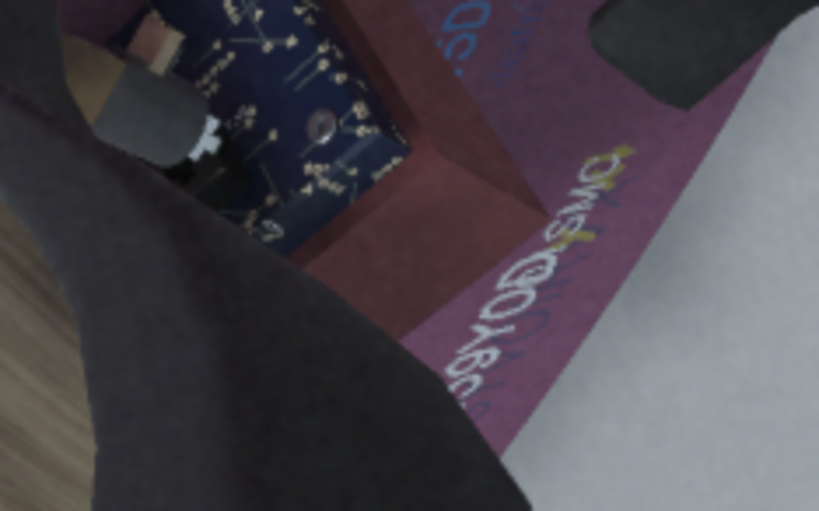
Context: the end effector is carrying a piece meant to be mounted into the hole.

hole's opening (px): [180, 163]
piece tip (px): [204, 137]
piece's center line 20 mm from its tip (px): [81, 79]
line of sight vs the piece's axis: 44°
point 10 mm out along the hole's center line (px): [129, 139]
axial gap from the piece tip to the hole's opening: 14.0 mm
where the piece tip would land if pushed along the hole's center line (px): [276, 172]
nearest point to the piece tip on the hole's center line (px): [107, 129]
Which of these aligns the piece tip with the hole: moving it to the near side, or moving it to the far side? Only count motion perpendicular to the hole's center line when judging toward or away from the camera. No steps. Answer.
far side
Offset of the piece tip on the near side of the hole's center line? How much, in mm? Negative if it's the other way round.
15.2
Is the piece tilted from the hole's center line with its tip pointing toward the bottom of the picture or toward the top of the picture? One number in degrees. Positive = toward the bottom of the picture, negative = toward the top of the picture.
0
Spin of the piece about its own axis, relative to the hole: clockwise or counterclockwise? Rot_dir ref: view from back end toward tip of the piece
counterclockwise
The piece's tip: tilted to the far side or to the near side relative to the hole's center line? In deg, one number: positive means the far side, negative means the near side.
0
